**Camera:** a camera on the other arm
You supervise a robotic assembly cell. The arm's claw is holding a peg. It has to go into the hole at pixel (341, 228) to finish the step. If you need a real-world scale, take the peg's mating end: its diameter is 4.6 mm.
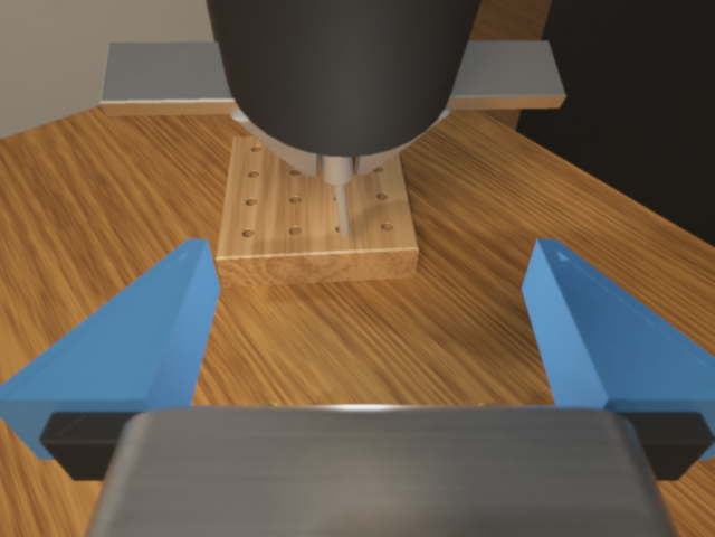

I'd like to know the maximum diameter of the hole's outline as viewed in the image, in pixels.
11 px

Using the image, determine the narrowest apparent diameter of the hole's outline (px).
8 px

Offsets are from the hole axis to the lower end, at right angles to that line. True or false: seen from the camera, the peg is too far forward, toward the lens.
True

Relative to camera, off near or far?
Near

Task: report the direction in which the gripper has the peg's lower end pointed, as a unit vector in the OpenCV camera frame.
[0.05, 0.58, 0.81]

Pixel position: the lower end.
(345, 232)

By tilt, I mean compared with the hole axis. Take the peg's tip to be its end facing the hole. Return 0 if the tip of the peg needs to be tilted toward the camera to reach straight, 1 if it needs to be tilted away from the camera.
0

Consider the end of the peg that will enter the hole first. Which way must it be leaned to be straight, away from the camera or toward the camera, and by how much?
Toward the camera, 5°

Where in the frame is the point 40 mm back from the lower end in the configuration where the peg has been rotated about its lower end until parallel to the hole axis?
(343, 156)

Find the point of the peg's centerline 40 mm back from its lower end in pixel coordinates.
(337, 163)

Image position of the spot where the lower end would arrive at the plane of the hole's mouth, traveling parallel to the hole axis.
(345, 257)

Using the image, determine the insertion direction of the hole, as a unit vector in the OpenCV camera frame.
[-0.01, 0.65, 0.76]

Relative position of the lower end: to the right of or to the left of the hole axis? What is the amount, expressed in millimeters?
right, 1.6 mm

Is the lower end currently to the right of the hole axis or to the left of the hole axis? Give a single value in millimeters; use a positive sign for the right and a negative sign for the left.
1.6

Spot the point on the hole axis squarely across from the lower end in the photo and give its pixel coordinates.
(340, 202)
